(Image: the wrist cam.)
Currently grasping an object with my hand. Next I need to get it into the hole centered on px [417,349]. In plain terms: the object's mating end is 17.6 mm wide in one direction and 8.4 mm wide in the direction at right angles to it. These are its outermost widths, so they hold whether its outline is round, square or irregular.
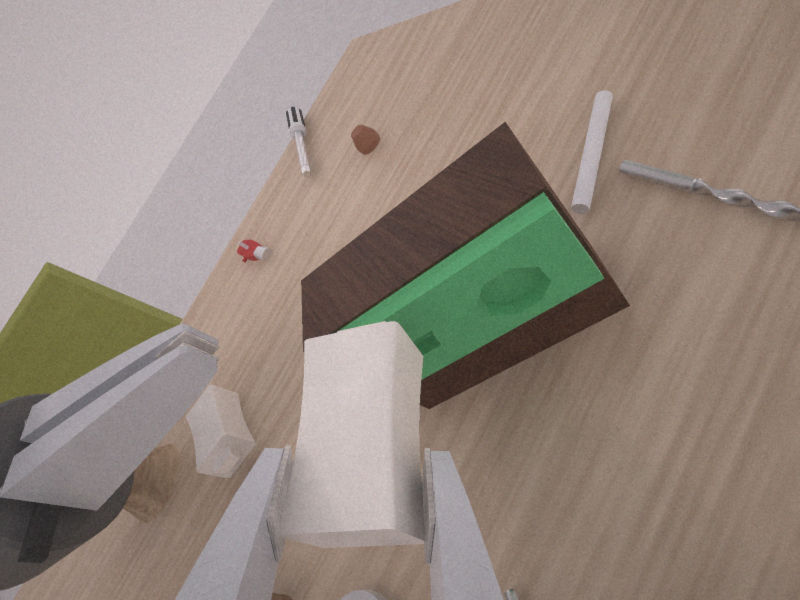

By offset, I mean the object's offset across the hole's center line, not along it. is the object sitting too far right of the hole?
no

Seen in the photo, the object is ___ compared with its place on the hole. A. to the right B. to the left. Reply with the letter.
B

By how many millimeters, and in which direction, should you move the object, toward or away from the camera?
20 mm away from the camera

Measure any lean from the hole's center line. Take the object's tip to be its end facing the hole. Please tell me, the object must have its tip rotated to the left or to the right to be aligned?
To the left.

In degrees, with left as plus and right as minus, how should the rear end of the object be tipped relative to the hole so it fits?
-10°

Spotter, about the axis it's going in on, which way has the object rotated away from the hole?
Clockwise

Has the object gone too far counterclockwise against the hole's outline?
No

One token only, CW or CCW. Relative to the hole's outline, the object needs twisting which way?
CCW

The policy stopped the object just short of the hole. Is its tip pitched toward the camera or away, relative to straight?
Its tip is pitched toward the camera.

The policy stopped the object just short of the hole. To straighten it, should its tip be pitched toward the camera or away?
Its tip should be pitched away from the camera.
